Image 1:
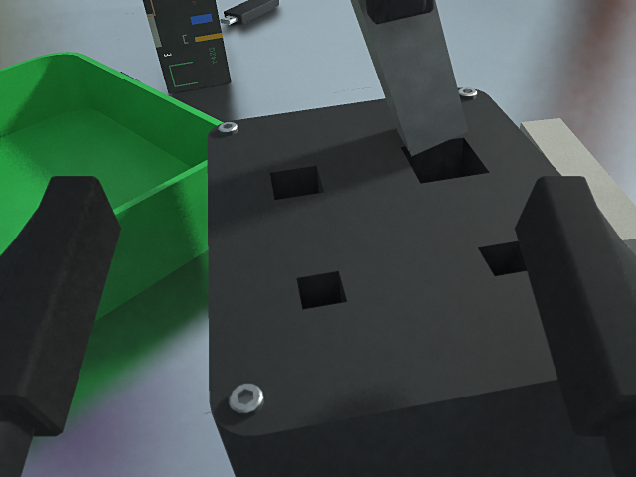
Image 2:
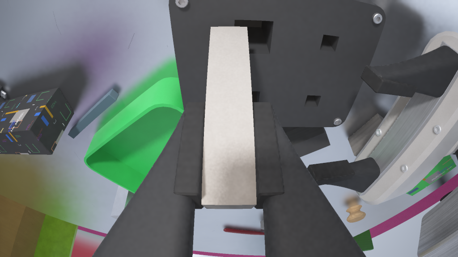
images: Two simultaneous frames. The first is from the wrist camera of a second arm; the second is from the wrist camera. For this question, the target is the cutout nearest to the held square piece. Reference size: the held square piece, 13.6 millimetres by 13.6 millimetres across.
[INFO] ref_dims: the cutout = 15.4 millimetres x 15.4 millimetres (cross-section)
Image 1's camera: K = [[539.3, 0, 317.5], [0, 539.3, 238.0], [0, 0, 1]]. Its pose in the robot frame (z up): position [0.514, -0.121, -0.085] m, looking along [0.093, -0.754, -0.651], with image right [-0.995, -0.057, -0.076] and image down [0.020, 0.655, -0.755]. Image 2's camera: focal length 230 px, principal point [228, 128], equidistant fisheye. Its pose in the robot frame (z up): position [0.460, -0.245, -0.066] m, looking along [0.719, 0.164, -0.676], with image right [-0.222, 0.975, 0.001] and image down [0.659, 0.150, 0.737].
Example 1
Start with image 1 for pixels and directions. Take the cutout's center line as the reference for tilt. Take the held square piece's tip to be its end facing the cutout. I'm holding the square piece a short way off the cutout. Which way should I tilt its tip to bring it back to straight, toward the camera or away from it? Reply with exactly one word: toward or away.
toward
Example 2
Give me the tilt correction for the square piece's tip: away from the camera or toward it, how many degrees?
Toward the camera, 7°
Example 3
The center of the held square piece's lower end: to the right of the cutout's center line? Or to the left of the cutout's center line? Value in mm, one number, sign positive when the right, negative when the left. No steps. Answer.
-3.5
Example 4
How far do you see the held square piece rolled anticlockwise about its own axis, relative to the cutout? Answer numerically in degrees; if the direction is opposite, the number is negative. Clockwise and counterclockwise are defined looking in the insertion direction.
0
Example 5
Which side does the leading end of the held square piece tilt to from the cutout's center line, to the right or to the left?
Right
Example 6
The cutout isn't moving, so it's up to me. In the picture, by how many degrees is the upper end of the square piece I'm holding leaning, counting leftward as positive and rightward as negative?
17°
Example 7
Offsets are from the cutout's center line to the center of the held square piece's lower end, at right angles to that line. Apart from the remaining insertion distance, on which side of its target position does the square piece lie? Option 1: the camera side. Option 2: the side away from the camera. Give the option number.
2
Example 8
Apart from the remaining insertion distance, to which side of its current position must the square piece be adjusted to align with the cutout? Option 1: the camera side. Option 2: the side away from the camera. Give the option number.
1
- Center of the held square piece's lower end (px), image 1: [430, 129]
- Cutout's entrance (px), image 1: [443, 159]
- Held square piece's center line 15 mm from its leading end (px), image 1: [413, 74]
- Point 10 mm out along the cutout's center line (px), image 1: [447, 119]
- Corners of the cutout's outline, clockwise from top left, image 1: [401, 147], [463, 137], [489, 172], [420, 183]
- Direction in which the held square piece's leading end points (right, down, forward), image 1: [0.38, 0.67, 0.64]
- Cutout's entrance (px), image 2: [253, 37]
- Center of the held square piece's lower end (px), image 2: [228, 39]
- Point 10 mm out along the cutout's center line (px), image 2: [255, 48]
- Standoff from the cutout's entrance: 2.3 mm
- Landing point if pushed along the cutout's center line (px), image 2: [228, 37]
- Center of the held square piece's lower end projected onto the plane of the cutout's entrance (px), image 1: [429, 137]
